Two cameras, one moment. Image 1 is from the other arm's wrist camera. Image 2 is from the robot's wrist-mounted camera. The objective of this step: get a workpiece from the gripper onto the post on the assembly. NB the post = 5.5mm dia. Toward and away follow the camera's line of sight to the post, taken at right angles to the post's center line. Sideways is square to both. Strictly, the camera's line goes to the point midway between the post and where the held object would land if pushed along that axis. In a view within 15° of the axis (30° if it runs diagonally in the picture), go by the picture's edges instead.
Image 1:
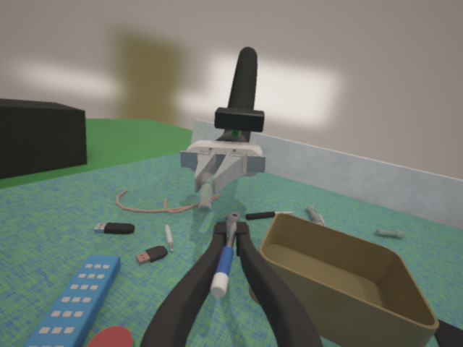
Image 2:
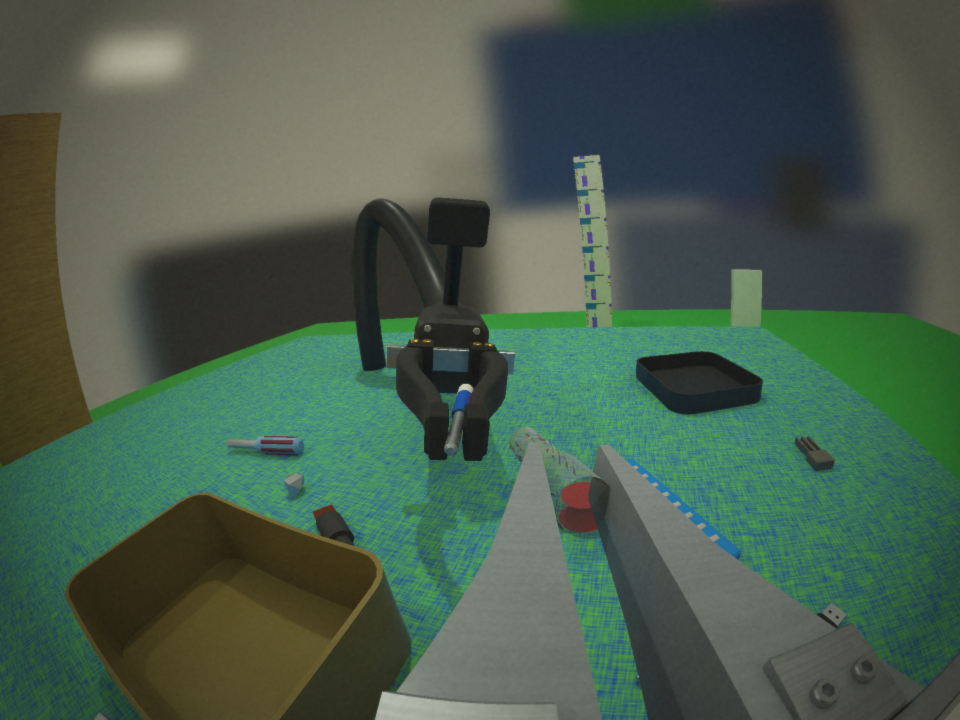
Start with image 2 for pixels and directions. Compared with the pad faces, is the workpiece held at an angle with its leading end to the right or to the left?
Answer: left

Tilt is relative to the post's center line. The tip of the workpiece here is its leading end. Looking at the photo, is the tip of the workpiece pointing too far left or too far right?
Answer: It's pointing too far left.

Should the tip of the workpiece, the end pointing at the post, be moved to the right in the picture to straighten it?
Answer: Yes

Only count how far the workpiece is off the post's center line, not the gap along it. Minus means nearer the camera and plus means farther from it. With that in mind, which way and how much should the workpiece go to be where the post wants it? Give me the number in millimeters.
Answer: +8.8 mm

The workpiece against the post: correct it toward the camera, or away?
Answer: away

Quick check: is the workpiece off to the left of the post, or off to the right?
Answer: It's off to the right.

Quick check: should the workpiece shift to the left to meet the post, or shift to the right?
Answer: It should shift to the left.

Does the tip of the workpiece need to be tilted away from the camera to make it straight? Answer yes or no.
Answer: no

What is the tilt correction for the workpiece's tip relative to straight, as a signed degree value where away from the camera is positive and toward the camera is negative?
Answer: -11°
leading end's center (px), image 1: [204, 210]
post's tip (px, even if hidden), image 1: [234, 224]
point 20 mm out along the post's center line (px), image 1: [237, 213]
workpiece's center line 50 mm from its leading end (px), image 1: [207, 180]
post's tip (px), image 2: [450, 451]
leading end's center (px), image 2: [523, 441]
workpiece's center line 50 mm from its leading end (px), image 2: [577, 499]
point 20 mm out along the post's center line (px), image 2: [443, 479]
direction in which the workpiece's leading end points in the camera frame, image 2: [-0.16, -0.07, 0.99]
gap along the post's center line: 3.9 mm
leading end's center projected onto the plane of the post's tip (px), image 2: [523, 436]
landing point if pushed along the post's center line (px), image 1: [203, 212]
